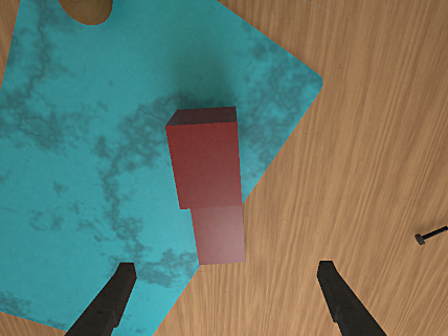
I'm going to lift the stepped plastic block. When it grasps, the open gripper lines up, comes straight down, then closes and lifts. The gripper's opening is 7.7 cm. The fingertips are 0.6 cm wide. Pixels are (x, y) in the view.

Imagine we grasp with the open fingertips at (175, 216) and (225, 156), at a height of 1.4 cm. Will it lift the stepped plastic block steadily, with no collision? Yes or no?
No
